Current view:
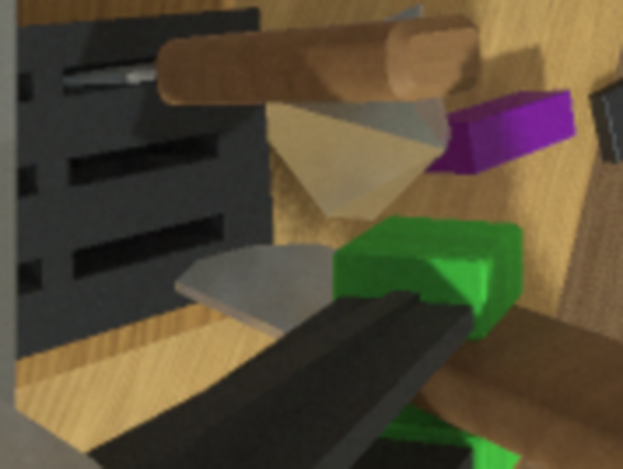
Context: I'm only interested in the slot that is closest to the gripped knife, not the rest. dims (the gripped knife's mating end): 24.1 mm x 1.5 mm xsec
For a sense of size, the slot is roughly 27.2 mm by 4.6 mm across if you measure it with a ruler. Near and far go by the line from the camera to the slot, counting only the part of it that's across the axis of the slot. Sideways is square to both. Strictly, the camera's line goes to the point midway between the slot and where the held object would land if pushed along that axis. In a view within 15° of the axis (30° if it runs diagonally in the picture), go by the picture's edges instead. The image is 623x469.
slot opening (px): (153, 244)
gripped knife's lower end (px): (224, 255)
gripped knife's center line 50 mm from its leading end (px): (417, 333)
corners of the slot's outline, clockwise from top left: (73, 250), (224, 213), (225, 238), (74, 279)
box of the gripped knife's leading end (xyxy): [197, 246, 250, 264]
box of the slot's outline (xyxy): [73, 213, 225, 279]
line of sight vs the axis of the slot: 30°
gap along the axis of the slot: 21 mm
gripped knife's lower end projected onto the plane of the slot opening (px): (157, 246)
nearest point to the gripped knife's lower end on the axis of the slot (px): (221, 252)
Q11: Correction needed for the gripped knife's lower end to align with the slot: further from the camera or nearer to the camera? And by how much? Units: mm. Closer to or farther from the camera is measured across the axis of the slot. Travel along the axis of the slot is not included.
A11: nearer, 1 mm
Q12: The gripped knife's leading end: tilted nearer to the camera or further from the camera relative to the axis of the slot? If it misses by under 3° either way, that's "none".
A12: none
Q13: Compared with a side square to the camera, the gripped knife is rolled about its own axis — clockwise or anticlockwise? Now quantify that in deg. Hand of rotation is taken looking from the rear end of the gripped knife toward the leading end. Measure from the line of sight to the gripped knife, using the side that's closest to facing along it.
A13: anticlockwise, 32°
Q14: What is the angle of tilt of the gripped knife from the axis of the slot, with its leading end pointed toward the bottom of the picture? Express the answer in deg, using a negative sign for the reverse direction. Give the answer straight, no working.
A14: -8
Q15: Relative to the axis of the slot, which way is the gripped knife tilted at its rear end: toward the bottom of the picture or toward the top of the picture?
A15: down
